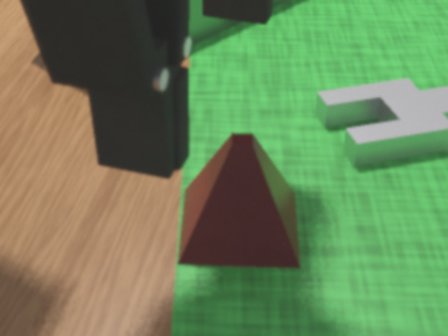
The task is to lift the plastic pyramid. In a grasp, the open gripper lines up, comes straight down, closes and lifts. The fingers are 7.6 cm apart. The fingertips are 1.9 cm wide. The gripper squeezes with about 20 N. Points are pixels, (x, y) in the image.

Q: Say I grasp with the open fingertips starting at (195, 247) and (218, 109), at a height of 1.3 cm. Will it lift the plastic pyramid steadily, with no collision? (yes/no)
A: yes
